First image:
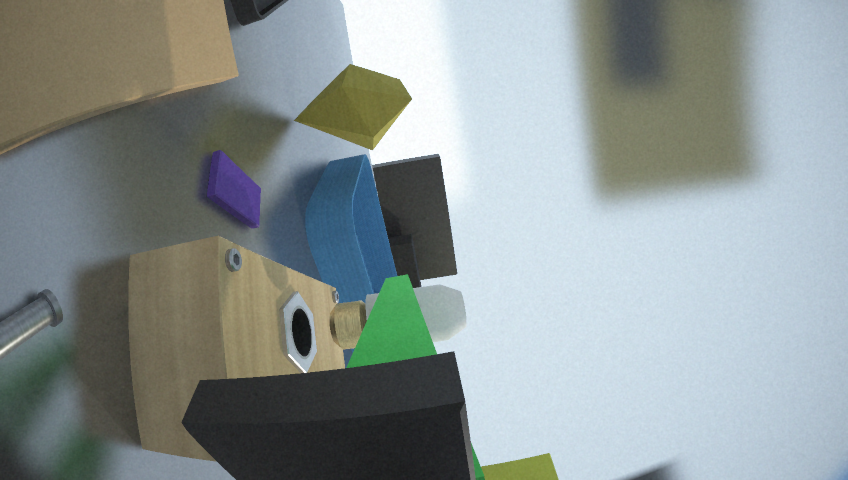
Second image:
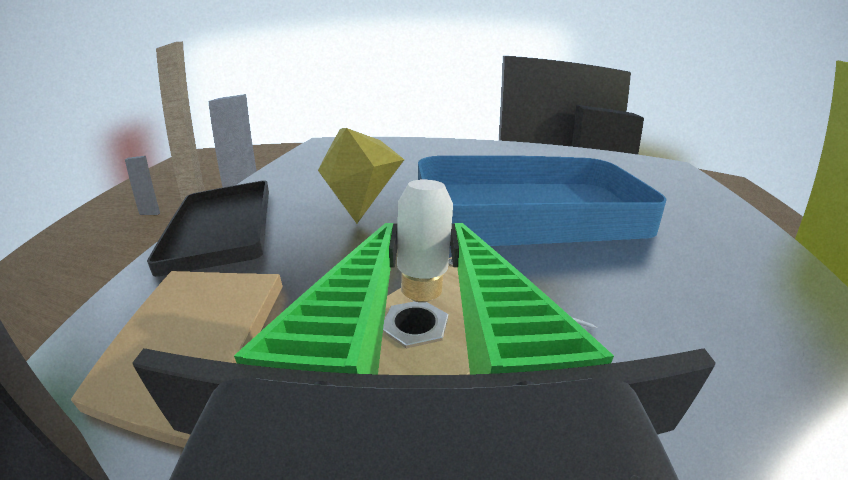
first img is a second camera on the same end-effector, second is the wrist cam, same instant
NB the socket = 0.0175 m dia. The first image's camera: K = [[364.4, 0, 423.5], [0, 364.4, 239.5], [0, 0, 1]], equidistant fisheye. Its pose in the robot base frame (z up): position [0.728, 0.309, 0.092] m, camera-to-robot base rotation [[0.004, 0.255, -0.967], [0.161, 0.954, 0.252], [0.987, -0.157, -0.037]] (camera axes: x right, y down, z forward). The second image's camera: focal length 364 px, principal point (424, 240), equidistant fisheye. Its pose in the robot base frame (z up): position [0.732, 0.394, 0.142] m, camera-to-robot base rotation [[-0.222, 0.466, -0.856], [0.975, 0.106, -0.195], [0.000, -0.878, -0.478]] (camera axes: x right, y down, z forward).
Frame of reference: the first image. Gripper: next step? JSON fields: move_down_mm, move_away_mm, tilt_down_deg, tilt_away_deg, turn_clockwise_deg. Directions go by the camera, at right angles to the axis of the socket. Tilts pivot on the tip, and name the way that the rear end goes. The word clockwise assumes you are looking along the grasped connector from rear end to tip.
{"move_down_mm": 0.7, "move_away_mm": -5.0, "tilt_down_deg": 0, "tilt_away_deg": -4, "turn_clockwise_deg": 0}
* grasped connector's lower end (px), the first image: (333, 327)
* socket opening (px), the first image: (302, 332)
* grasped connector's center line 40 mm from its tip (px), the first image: (443, 312)
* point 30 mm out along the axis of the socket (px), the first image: (383, 323)
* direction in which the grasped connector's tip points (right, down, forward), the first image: [-0.99, 0.15, -0.03]
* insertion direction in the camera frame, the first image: [-0.99, 0.16, 0.04]
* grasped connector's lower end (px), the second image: (421, 294)
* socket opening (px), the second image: (415, 320)
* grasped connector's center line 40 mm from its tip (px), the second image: (425, 203)
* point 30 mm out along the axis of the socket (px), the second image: (414, 260)
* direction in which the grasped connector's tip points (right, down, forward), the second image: [-0.04, 0.90, 0.43]
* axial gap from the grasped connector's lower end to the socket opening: 10.7 mm
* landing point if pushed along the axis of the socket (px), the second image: (421, 314)
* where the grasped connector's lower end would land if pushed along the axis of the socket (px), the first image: (307, 330)
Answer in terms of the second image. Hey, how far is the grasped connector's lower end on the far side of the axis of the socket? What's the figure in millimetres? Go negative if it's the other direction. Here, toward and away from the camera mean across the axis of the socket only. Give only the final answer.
+4.2
